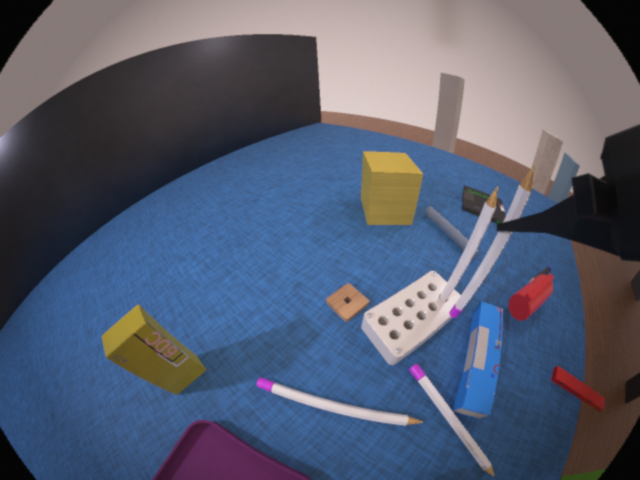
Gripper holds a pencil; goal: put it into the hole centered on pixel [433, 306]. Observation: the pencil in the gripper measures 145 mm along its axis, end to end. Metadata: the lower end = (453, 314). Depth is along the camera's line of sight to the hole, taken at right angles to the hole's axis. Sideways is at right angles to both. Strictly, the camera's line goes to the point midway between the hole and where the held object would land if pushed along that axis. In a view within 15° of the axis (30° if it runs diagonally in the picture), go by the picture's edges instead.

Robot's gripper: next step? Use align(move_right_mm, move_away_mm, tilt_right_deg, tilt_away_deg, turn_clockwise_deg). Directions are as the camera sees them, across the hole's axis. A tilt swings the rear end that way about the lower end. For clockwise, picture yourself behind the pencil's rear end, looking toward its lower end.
align(-21.0, 0.4, 0, 0, 0)
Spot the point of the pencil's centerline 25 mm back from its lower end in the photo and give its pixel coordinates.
(464, 299)
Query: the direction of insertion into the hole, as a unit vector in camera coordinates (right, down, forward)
[0.06, 0.72, 0.69]
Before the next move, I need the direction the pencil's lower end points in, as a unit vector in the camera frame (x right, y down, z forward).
[0.06, 0.72, 0.69]
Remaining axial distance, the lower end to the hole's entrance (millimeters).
8.2 mm
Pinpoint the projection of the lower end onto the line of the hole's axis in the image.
(435, 301)
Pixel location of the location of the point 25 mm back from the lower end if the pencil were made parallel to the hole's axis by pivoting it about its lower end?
(464, 299)
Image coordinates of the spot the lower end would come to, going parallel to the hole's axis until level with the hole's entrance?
(449, 318)
